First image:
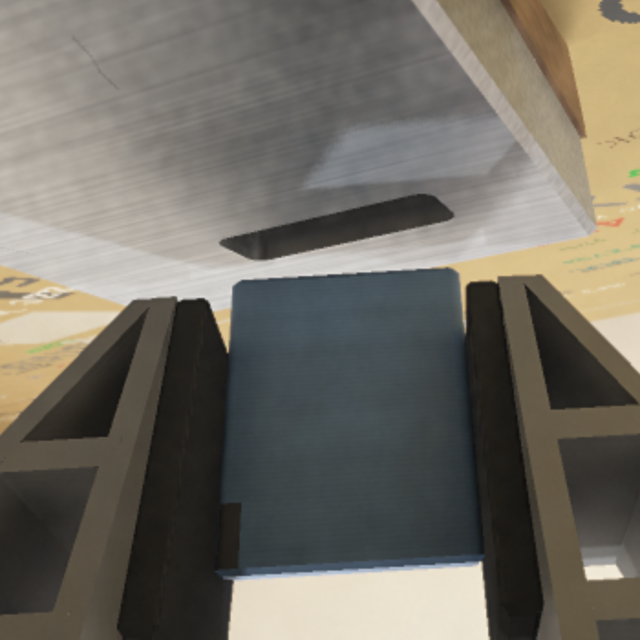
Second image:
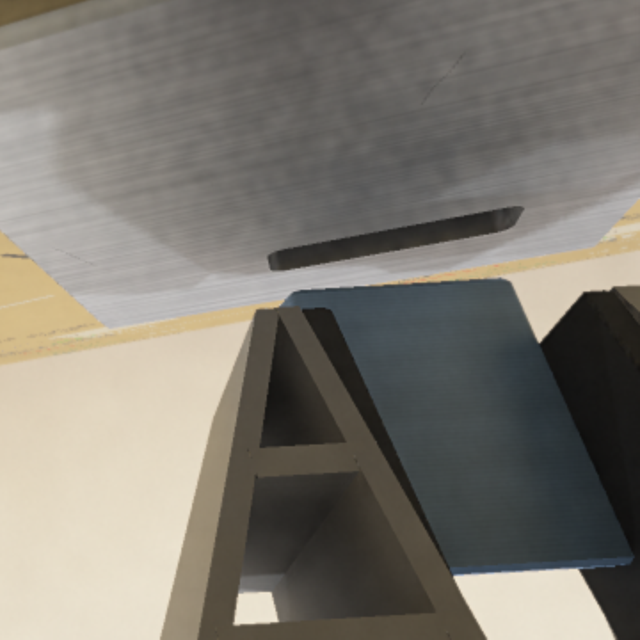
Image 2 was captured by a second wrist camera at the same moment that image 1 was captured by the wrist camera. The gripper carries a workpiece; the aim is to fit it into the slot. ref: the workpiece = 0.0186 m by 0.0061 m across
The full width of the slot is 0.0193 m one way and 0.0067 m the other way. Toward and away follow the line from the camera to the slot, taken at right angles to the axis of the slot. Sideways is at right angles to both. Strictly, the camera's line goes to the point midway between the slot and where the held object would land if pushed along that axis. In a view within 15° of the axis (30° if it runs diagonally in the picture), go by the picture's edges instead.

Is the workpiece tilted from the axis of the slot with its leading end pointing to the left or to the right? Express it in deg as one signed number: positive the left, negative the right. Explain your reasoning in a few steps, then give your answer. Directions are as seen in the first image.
Leading end at (348, 284)
20 mm back along its center line: (352, 554)
If it were straight, that would be at (358, 554)
The difference has a component of 6.6 px to the left
At about 13.95 px/mm, that's 6.6 / 13.95 = 0.5 mm
Its rear end leans asin(0.5 / 20) = 1° that way, so its leading end points to the right
Final answer: -1
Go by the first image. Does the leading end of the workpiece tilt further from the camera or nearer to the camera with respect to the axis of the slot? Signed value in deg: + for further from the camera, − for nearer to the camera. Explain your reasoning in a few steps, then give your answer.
If it were straight, the workpiece would be seen about 73° from end-on
It's seen about 70° from end-on
Its rear end leans 73 - 70 = 3° nearer to the camera, so its leading end points further from the camera
Final answer: +3
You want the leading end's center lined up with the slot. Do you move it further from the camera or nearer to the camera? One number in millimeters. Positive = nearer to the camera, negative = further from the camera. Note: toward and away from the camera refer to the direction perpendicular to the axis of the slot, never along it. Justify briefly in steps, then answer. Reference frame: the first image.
The first image: leading end at (348, 284), slot at (335, 230)
The second image: leading end at (386, 294), slot at (388, 241)
Let g be the gap along the axis, d the offset away from the first image's camera, and s the offset to the right in the first image
s ≈ 0.9 mm
In the first image it looks 4.6 mm out along the axis: 0.94 g + 0.35 d = 4.6
In the second image it looks -1.5 mm across the axis (right is positive): -0.57 d + 0.82 s = -1.5
Solving: g = 3.4 mm, d = 3.9 mm
Final answer: +3.9
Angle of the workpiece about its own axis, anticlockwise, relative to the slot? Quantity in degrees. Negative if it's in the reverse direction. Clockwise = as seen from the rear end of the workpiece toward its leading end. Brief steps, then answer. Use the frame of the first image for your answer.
Across its leading end, its midline runs from (242, 291) to (453, 278)
Matched to the slot, that would run from (257, 303) to (446, 264)
So it's rolled about 21° clockwise
Final answer: -21
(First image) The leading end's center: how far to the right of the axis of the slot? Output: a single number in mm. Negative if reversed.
+0.9
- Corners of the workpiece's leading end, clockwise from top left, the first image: (236, 280), (454, 266), (453, 288), (248, 301)
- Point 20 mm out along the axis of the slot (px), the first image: (344, 499)
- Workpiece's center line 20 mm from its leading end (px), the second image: (480, 556)
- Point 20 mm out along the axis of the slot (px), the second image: (482, 503)
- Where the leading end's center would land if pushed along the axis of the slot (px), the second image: (373, 256)
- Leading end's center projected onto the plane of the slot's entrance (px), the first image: (346, 245)
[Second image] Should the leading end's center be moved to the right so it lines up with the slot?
Yes
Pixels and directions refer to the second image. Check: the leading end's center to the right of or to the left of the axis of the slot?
Left
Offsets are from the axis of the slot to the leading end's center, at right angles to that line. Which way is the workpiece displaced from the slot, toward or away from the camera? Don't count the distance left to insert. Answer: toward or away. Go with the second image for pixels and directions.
away
